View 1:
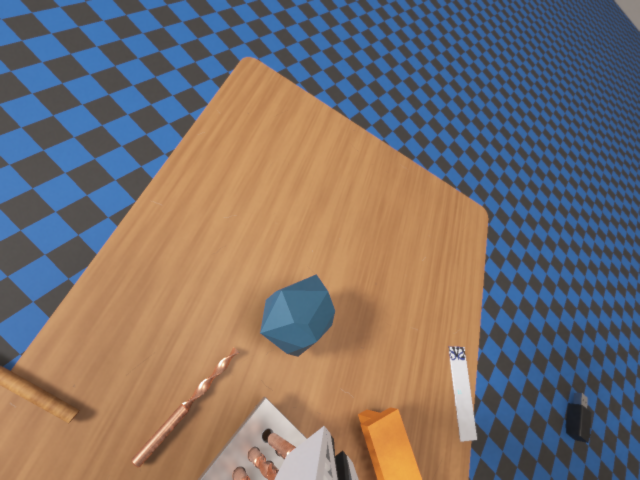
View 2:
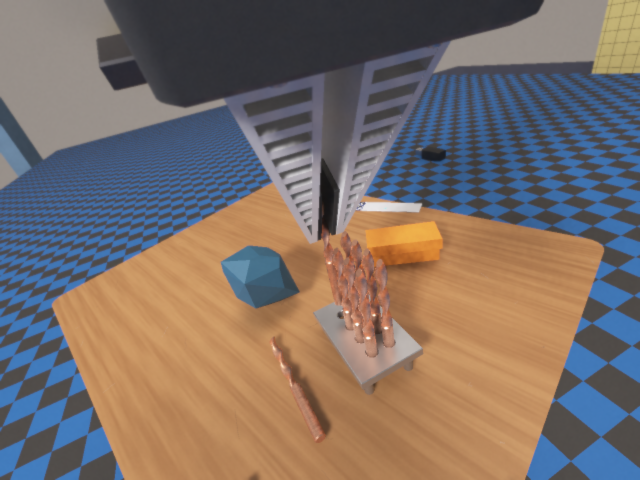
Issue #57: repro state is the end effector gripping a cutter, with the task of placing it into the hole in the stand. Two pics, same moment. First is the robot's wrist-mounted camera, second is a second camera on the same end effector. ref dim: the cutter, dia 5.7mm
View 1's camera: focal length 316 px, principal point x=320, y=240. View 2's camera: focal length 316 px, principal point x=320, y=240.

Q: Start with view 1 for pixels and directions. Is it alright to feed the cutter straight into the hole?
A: Yes. It's lined up and straight, so push it straight in.
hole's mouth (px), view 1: x=267, y=435
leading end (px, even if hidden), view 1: x=272, y=439
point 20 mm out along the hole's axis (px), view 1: x=279, y=444
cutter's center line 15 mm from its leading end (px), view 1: x=282, y=446
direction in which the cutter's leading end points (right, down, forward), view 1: [-0.41, 0.32, 0.85]
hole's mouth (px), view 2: x=342, y=314
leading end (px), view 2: x=339, y=302
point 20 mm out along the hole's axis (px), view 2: x=336, y=288
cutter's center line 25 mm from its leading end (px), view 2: x=331, y=267
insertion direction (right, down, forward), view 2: [0.19, 0.83, 0.52]
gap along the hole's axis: 9 mm
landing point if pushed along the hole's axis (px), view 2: x=342, y=314
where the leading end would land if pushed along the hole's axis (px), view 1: x=267, y=435
